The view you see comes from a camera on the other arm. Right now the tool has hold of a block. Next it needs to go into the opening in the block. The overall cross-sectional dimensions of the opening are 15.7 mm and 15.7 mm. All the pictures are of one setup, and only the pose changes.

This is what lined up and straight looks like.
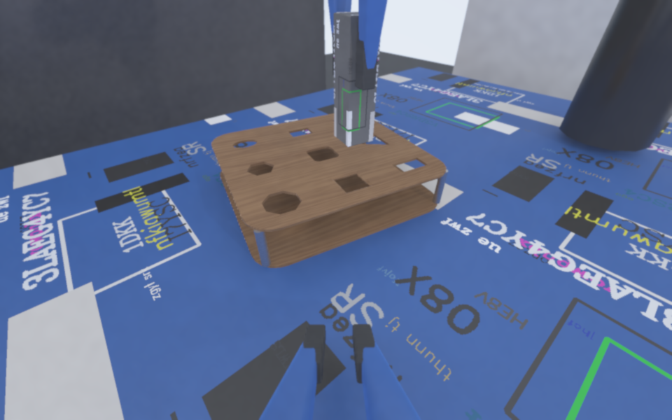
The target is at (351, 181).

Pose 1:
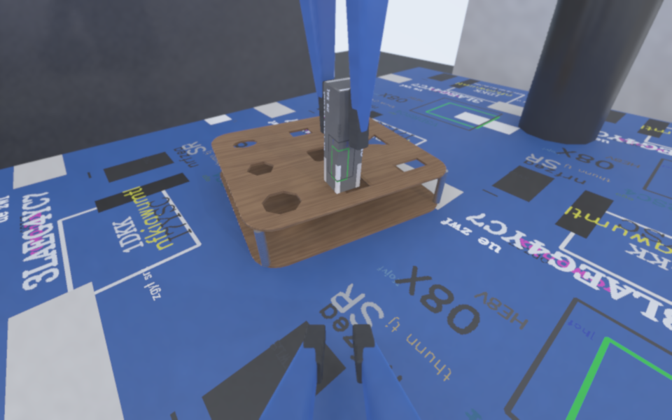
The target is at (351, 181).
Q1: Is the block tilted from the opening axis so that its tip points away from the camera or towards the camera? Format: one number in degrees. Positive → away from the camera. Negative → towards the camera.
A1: 3

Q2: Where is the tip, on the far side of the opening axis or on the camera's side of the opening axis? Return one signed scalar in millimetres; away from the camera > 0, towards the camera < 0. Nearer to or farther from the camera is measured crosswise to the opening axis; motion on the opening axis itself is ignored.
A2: -3.3

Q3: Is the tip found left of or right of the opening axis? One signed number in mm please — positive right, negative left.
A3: -5.9

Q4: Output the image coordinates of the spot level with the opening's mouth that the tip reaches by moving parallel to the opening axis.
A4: (341, 184)

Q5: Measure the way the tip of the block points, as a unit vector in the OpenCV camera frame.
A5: [-0.03, 0.76, 0.65]

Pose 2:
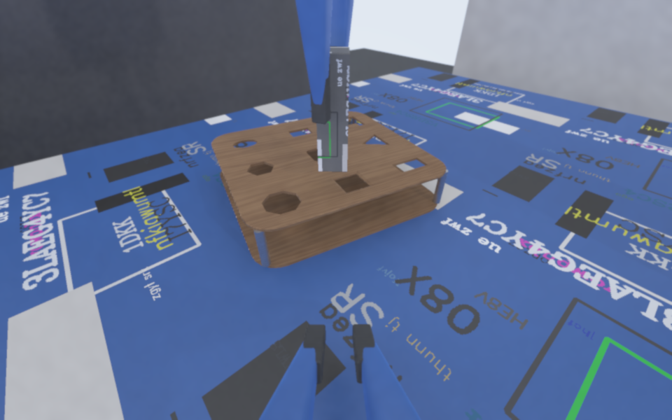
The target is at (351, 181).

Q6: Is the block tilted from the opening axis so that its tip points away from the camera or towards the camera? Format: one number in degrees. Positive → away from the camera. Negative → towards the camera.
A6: 0

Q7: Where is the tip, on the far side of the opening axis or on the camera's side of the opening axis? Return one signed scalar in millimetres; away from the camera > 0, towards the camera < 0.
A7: -5.8

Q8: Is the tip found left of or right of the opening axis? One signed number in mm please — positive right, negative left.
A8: -10.4

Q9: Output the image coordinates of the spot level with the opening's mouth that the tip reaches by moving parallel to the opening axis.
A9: (333, 186)

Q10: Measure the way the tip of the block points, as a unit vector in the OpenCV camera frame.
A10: [0.00, 0.79, 0.61]

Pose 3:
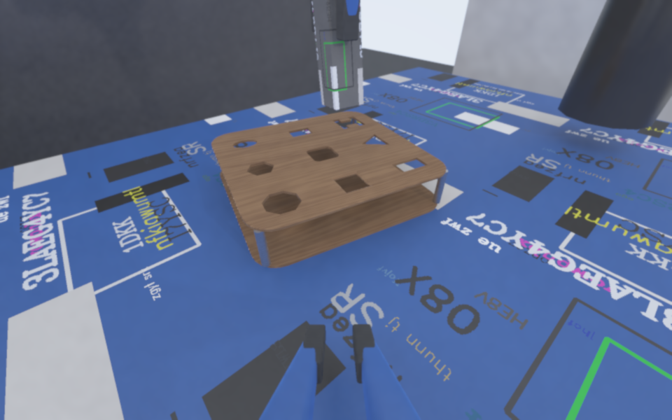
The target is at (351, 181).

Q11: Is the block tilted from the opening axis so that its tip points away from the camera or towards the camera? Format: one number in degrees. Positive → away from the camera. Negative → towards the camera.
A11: -6

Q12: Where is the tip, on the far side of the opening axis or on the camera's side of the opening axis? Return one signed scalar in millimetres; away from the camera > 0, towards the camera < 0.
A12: -2.9

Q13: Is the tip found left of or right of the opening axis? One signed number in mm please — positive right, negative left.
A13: -5.8

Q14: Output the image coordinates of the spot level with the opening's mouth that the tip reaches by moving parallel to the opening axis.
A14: (341, 184)

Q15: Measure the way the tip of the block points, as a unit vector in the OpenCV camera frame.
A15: [0.08, 0.85, 0.53]

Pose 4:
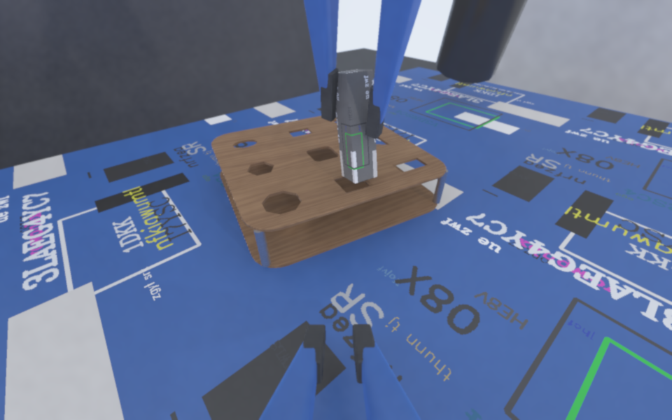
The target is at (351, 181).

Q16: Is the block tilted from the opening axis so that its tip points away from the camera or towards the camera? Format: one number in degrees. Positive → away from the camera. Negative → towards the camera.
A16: -10

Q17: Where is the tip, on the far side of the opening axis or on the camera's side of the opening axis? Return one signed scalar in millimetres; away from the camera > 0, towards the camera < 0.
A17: 0.5

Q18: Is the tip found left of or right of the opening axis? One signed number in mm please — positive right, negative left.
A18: 4.4

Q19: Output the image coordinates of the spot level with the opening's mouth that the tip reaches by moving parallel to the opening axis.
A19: (359, 181)

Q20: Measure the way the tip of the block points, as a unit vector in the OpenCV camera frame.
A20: [0.10, 0.88, 0.46]

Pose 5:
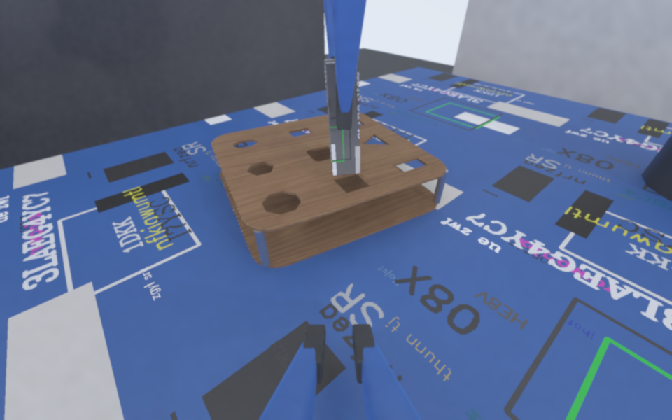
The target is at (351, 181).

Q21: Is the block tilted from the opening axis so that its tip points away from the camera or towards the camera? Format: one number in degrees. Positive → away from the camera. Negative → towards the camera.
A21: -5

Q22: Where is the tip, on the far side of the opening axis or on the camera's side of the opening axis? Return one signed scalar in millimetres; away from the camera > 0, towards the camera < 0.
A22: 0.2

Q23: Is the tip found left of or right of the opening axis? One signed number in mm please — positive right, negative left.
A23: -3.9

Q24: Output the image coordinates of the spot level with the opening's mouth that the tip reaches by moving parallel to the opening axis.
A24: (345, 181)

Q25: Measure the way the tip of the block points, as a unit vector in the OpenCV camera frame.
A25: [0.05, 0.84, 0.54]

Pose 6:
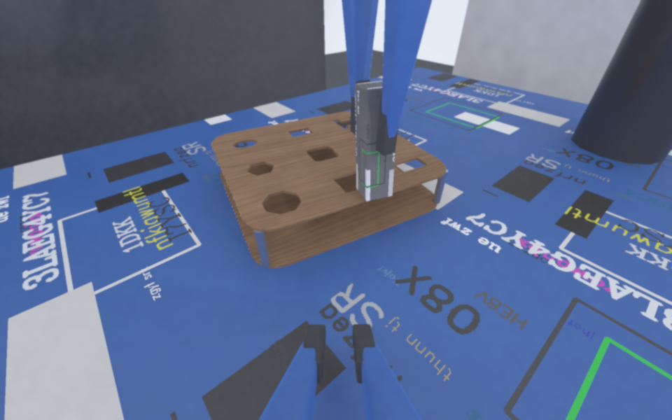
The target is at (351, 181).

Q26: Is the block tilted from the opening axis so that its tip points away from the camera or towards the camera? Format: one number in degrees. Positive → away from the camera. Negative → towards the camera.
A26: -4

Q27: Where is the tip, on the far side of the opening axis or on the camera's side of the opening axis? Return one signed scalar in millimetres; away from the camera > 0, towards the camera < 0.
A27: -11.3

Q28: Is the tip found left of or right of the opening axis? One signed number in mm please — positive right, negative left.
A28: 13.0

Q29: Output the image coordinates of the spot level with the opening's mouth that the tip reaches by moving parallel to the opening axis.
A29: (373, 193)

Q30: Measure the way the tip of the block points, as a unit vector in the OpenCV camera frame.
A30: [0.05, 0.84, 0.54]

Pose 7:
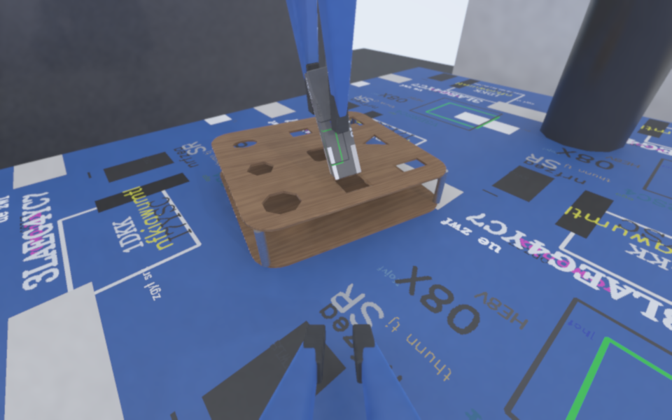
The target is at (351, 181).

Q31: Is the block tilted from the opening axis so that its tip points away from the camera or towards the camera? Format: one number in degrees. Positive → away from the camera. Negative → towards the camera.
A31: -14

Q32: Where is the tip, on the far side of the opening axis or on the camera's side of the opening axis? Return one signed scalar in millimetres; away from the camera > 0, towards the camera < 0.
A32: -0.4

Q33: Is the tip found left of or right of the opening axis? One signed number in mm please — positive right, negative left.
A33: -3.8

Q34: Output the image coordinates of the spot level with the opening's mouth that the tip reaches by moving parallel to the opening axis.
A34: (345, 181)

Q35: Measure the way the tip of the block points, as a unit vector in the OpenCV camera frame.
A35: [0.24, 0.89, 0.38]
